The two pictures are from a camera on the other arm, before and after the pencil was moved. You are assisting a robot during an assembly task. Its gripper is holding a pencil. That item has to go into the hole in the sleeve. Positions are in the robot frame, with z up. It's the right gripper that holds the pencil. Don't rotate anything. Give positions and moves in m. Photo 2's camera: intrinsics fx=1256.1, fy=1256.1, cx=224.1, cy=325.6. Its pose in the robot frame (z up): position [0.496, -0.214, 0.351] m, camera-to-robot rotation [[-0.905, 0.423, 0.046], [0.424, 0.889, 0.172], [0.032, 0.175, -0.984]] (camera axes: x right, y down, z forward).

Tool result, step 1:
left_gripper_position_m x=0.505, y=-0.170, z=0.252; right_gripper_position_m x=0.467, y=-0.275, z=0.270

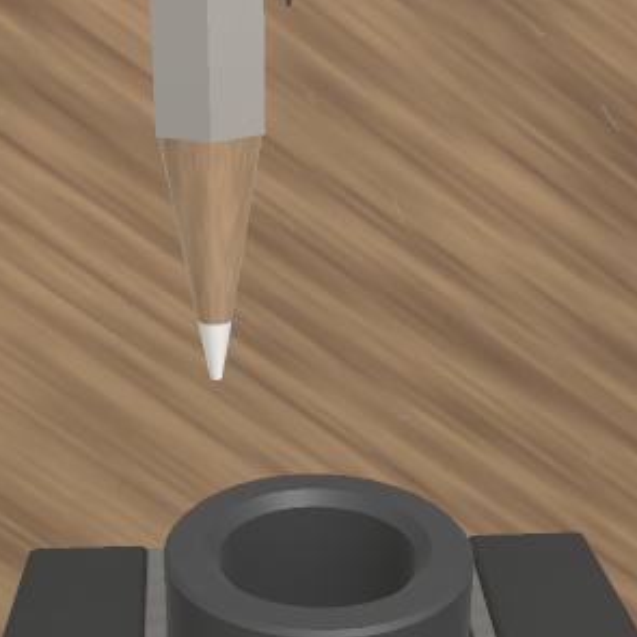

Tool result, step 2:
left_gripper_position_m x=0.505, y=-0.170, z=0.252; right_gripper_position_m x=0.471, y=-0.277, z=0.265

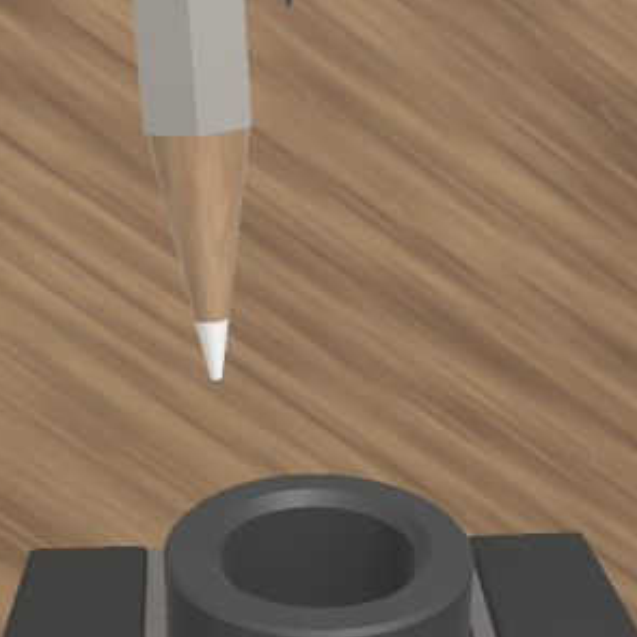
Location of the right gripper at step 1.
x=0.467, y=-0.275, z=0.270
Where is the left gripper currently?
x=0.505, y=-0.170, z=0.252
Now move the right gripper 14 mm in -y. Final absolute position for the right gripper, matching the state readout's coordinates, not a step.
x=0.471, y=-0.291, z=0.265
